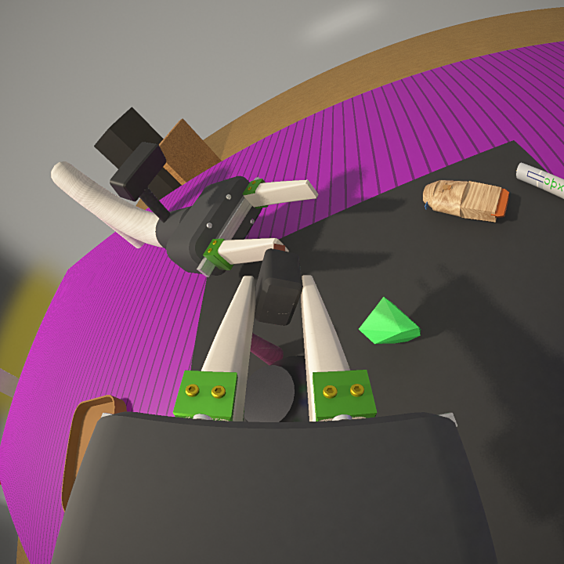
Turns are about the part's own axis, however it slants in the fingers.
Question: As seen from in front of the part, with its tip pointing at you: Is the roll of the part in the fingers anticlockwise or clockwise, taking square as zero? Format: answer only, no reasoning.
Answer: Anticlockwise
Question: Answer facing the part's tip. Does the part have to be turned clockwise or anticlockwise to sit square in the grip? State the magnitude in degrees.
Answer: Clockwise, 16 deg
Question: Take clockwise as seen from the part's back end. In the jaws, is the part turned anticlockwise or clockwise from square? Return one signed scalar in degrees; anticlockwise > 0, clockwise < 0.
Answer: -16
